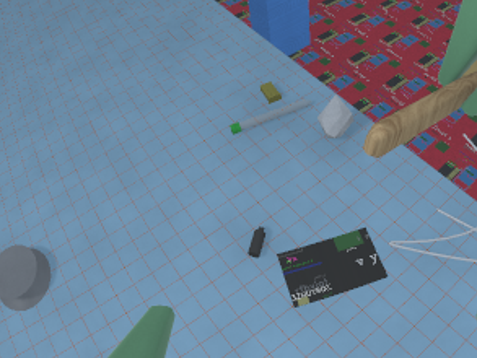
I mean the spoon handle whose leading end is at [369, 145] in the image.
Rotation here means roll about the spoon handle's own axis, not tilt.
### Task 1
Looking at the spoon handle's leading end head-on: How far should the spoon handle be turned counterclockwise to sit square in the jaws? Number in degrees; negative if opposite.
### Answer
-18
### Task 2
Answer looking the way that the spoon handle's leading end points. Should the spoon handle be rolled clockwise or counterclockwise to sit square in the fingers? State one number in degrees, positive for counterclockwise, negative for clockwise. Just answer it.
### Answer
18
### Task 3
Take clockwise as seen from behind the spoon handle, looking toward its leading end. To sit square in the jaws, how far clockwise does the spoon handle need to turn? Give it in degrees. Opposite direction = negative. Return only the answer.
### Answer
-18
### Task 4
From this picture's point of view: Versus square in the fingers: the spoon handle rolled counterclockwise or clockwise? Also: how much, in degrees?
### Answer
Counterclockwise, 18°
